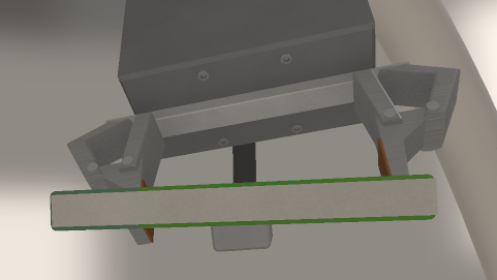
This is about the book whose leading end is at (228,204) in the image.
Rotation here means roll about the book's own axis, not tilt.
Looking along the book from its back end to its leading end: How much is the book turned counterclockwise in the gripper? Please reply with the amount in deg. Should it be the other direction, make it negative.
7
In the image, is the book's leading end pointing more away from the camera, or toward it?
toward
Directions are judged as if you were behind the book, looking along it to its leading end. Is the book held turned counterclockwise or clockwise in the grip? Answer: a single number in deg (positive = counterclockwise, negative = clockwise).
7
